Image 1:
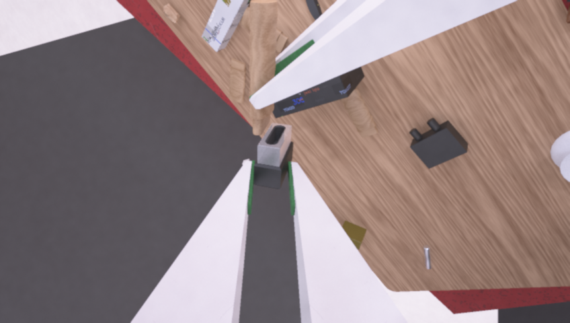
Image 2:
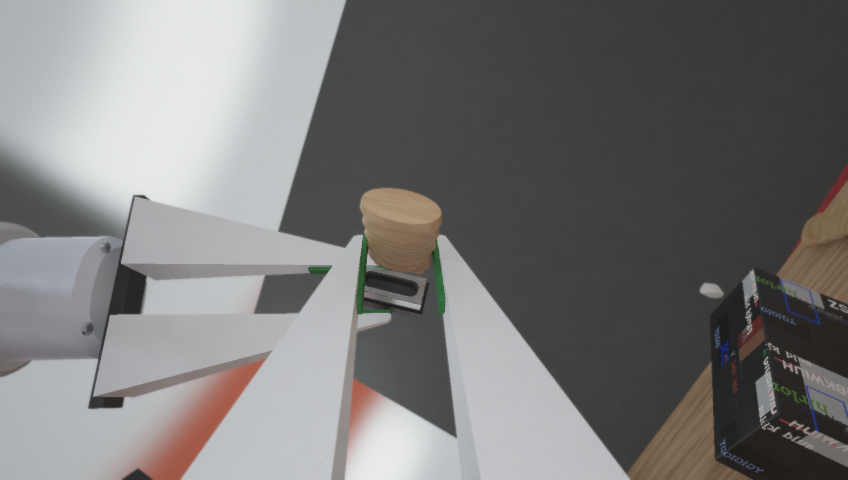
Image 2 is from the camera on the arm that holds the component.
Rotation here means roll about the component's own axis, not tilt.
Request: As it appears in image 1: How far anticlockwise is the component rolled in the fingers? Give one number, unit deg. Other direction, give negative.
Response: -13.0
